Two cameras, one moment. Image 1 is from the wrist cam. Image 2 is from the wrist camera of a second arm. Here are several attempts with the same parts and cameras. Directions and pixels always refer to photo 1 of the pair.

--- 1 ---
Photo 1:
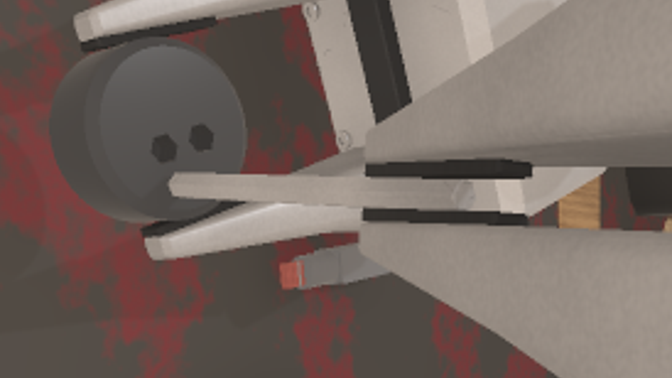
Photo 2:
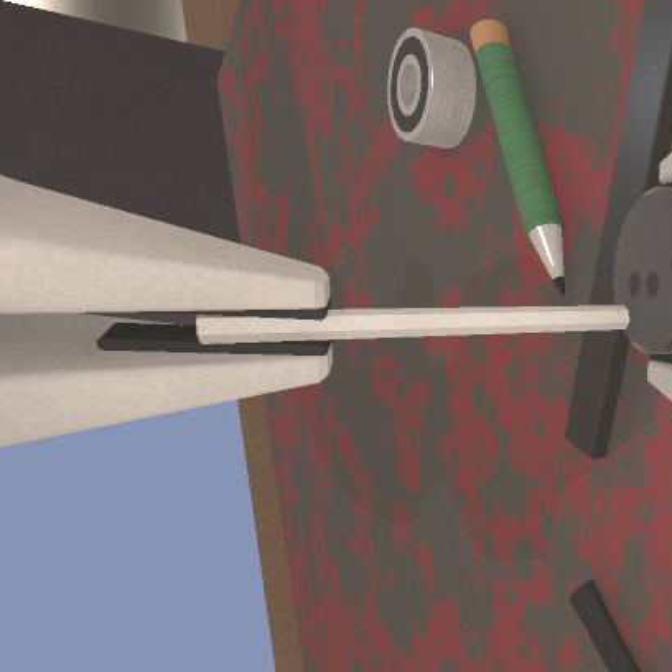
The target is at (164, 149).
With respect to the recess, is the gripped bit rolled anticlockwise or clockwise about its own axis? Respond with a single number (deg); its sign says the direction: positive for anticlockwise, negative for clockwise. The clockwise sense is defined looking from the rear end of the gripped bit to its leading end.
-22
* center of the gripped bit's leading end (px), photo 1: (179, 185)
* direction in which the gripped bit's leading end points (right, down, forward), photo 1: [-0.72, -0.11, 0.68]

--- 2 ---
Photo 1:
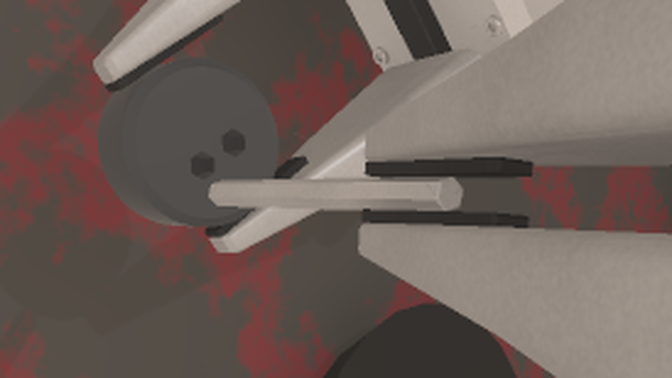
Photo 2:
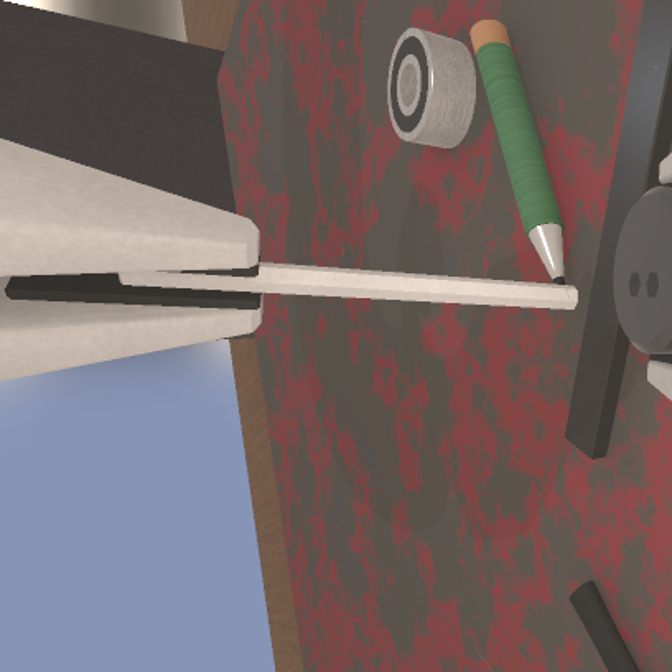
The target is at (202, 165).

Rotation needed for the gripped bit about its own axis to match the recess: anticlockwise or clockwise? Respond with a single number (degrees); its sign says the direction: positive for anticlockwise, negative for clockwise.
+18
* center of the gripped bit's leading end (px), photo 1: (219, 193)
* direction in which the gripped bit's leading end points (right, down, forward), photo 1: [-0.61, -0.10, 0.79]
